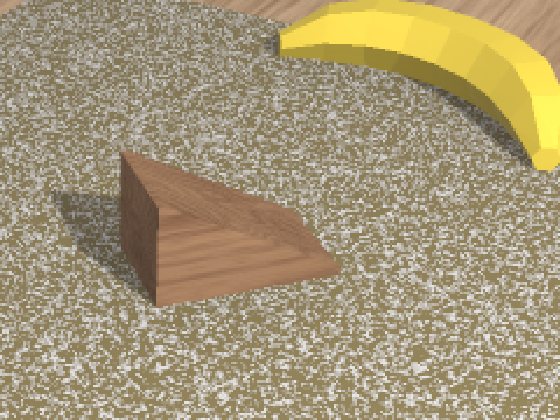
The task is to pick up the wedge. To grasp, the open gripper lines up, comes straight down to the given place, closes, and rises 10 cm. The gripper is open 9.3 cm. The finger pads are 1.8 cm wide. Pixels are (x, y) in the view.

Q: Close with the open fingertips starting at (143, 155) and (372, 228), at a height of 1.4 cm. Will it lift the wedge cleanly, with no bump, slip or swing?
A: No
